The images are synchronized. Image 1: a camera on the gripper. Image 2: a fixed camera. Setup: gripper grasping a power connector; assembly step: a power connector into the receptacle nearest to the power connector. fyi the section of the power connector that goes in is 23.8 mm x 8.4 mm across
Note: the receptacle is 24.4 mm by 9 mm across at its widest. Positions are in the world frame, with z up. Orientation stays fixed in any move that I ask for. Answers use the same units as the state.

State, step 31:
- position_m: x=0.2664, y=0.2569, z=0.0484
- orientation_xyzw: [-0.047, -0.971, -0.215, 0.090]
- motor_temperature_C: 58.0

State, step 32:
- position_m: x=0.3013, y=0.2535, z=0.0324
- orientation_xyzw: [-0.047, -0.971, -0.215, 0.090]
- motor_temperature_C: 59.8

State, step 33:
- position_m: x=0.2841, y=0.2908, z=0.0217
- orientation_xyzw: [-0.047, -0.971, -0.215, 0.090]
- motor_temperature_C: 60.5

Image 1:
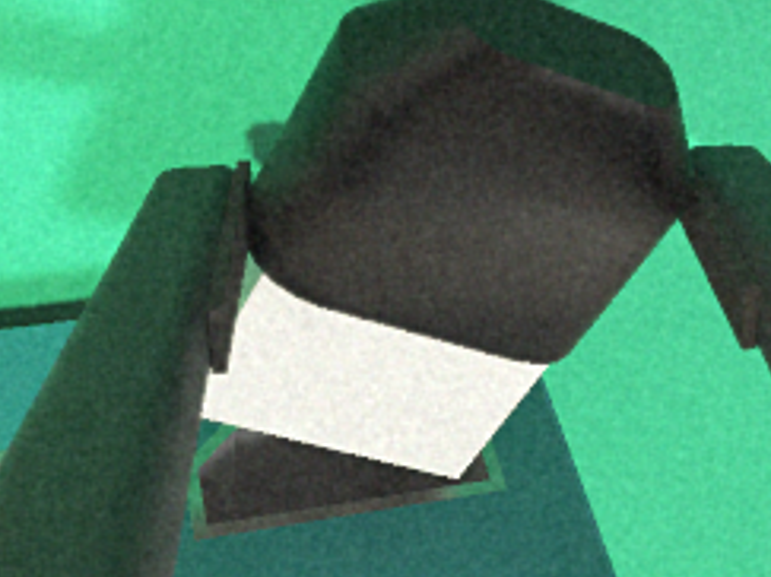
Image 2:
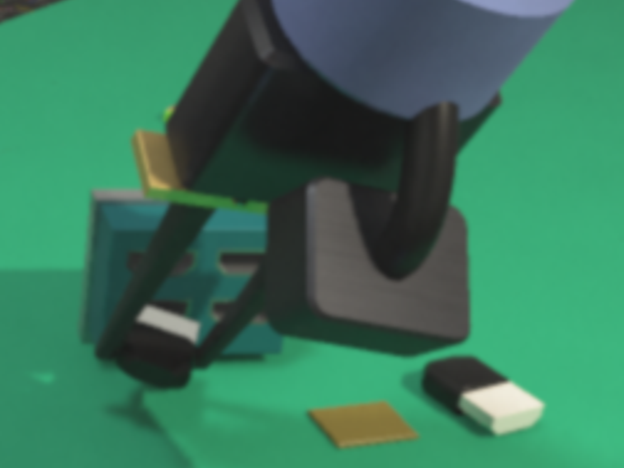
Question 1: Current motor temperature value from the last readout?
60.5 C
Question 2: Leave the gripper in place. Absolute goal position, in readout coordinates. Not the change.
x=0.2841, y=0.2908, z=0.0217
